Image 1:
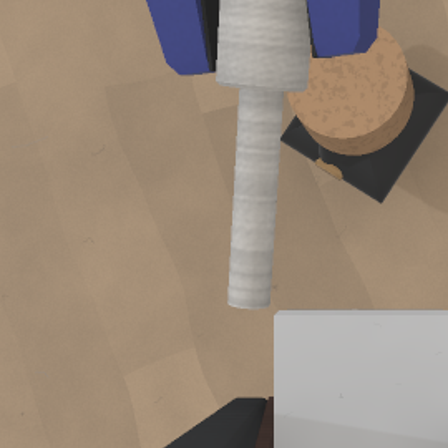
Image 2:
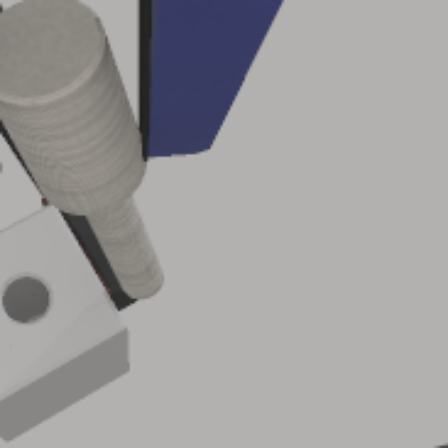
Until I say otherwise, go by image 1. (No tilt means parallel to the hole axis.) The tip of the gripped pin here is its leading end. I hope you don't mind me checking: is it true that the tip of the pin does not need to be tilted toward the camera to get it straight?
No
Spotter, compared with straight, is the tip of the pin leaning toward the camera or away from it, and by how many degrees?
Away from the camera, 14°
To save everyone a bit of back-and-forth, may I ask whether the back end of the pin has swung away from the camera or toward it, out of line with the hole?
Toward
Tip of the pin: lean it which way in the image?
Right
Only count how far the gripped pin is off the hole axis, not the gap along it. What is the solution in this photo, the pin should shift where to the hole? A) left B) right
B
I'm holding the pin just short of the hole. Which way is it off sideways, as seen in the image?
Left.
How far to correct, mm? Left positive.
-15.0 mm
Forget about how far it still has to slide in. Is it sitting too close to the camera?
No
